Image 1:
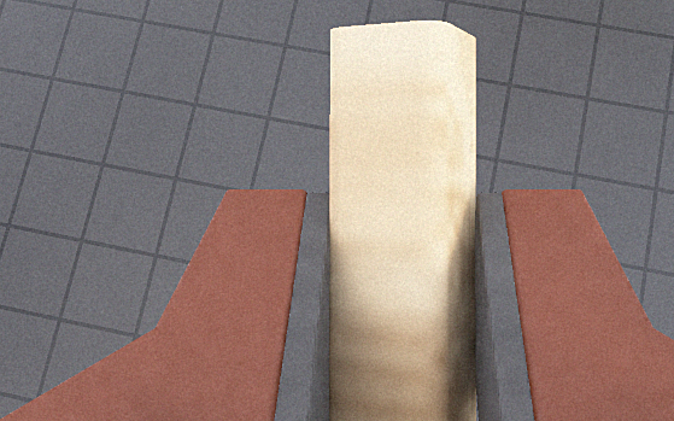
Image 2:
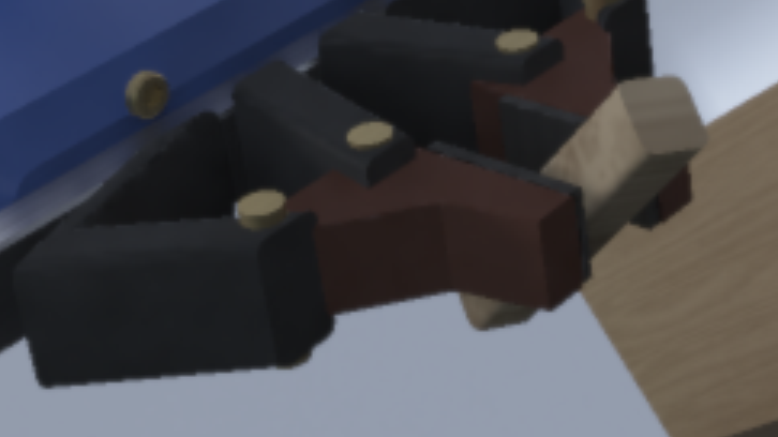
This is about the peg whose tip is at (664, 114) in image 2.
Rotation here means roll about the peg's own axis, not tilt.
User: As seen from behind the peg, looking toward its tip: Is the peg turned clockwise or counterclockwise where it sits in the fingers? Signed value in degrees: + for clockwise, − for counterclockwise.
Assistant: -22.8

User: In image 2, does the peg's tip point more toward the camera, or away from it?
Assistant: Toward
